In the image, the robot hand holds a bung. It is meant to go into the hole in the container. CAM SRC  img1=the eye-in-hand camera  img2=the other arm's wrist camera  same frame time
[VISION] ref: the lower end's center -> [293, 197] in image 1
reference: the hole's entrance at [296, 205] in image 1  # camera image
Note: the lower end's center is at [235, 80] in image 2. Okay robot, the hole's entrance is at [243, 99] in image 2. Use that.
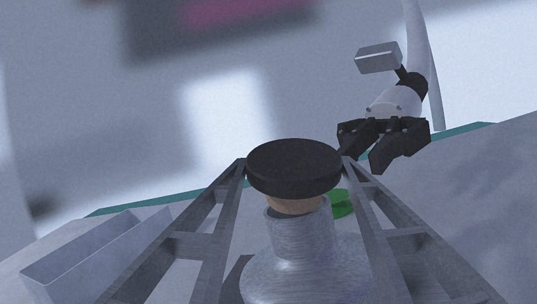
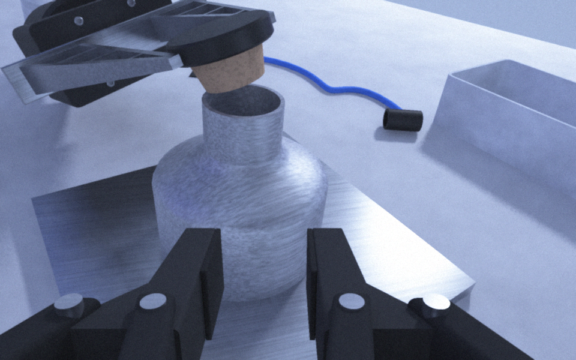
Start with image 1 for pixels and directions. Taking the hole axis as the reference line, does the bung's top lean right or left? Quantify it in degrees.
10° right
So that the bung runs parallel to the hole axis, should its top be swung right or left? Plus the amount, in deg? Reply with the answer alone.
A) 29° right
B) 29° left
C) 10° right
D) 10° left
D
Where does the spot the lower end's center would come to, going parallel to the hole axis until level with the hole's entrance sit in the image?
[296, 209]
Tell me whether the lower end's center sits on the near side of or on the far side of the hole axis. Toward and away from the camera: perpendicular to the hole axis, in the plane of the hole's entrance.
Near side
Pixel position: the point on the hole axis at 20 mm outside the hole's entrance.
[288, 169]
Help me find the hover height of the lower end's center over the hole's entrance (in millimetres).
7
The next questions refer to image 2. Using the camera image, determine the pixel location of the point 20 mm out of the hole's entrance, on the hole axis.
[244, 54]
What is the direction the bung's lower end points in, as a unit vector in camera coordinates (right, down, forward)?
[0.27, 0.82, 0.50]
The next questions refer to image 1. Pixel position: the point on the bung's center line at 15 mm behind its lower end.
[293, 171]
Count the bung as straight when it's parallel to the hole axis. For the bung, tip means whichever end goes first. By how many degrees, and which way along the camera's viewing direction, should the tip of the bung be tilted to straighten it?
18° toward the camera
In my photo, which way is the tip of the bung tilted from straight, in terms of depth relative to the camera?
Away from the camera
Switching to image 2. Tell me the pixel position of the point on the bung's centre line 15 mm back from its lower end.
[223, 46]
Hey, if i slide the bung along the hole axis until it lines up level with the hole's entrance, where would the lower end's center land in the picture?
[235, 94]
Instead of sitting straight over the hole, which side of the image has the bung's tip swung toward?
Right
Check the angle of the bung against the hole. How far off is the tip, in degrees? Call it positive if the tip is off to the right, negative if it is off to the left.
+20°
